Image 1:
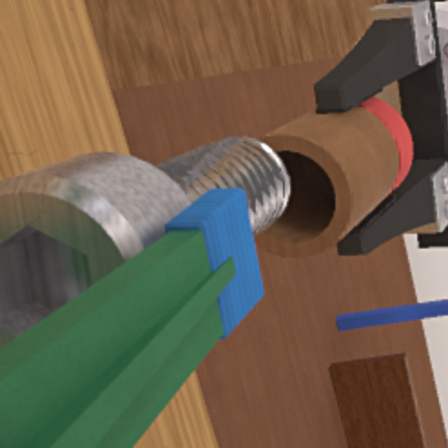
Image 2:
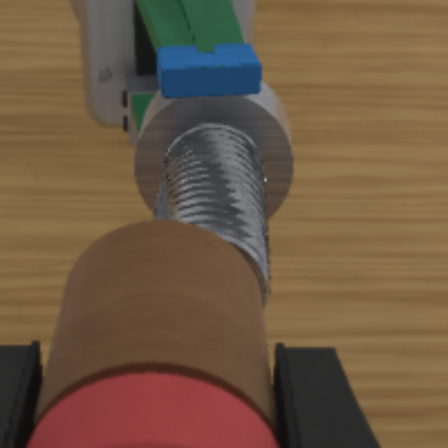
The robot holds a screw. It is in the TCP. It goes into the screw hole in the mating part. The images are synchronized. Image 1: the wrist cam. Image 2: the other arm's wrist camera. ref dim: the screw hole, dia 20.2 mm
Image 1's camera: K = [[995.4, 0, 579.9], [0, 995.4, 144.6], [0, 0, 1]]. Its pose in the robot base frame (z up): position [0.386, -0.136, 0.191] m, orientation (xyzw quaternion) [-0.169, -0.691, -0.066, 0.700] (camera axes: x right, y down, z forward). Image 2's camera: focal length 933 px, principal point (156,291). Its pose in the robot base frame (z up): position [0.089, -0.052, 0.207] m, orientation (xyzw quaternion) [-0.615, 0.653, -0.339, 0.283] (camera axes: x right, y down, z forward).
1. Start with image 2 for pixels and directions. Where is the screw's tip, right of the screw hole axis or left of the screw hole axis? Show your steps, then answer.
Tip at (206,290), screw hole at (161,308)
Gap along the axis ≈ 11.5 mm
Pushed straight in, it lands at (207,330)
Its miss has a component of 45.6 px right
Scale that way ≈ 7.14 px/mm
Offset = 45.6 / 7.14 = 6.4 mm
So: right
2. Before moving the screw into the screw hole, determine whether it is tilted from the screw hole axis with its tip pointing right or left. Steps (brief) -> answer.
Tip at (206,290)
50 mm back along its center line: (213,161)
If it were straight, that would be at (202,163)
The difference has a component of 11.4 px right
At about 5.06 px/mm, that's 11.4 / 5.06 = 2.3 mm
Its tail end leans asin(2.3 / 50) = 3° that way, so its tip points left
So: left
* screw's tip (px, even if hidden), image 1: (244,183)
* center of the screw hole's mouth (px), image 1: (289,197)
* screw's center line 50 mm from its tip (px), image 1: (99,257)
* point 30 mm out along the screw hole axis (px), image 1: (224,243)
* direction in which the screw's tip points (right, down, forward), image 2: [-0.08, 0.51, -0.86]
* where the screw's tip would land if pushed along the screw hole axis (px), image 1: (268,169)
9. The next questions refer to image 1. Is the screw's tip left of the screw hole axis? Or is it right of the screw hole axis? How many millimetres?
left, 4.2 mm
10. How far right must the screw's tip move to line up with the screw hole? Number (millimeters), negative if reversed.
+4.2
